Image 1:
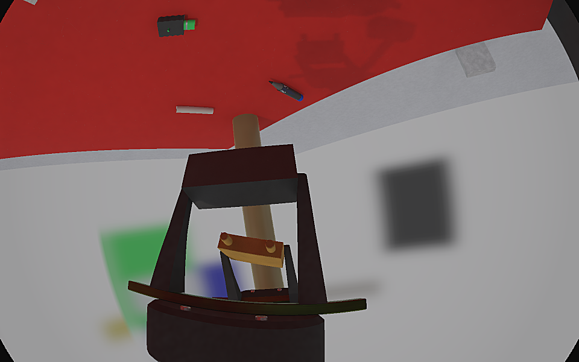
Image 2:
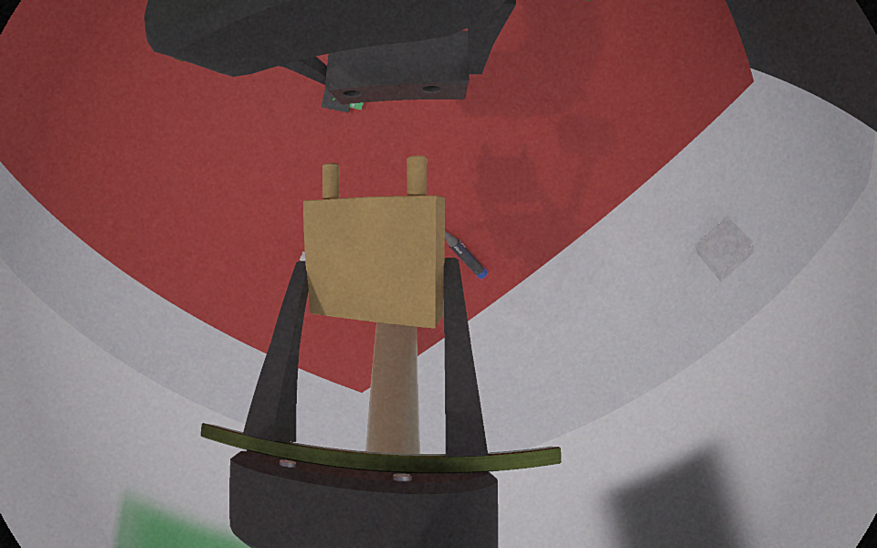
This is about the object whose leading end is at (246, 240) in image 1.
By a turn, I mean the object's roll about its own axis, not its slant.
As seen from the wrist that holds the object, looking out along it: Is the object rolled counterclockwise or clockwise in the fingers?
Counterclockwise
